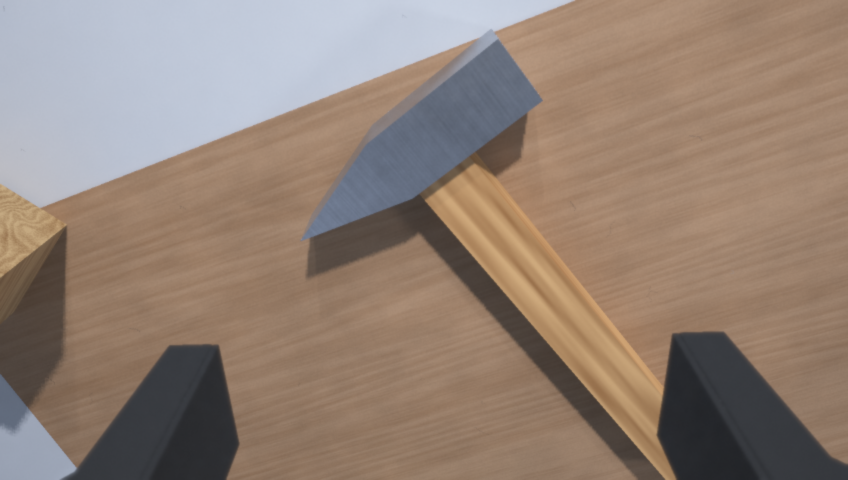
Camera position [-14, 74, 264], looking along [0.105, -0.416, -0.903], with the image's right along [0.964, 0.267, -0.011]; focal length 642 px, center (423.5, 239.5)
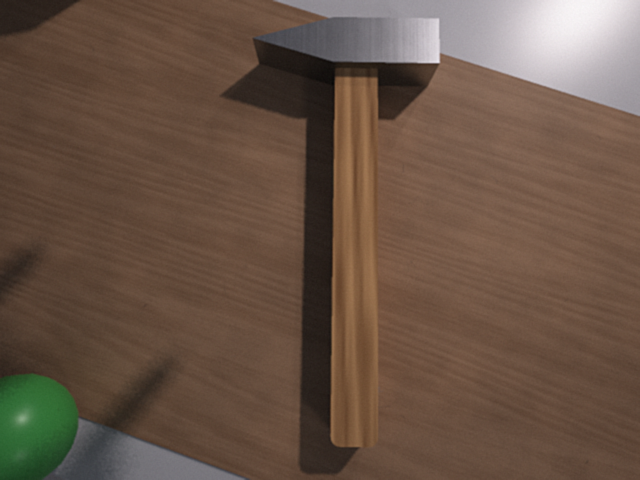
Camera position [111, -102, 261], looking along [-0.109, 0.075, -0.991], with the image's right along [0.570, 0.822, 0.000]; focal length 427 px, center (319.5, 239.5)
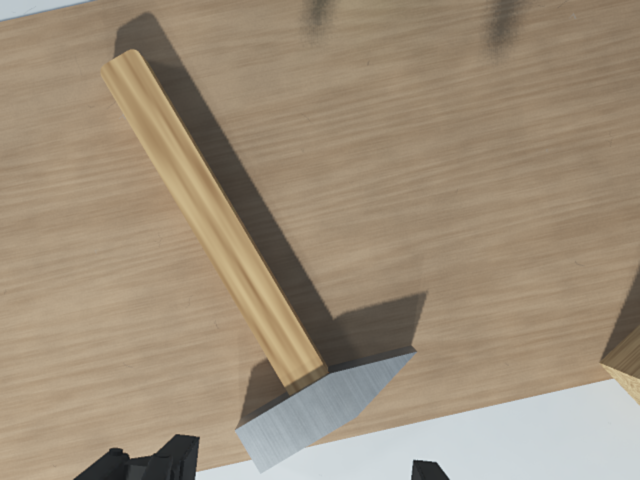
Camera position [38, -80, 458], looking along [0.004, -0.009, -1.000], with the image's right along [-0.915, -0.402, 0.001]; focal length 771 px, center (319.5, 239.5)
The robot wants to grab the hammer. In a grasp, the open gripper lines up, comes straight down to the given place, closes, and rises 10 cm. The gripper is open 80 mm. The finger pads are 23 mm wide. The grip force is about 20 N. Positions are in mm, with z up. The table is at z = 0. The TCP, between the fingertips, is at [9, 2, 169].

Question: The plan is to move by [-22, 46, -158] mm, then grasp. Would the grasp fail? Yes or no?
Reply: Yes
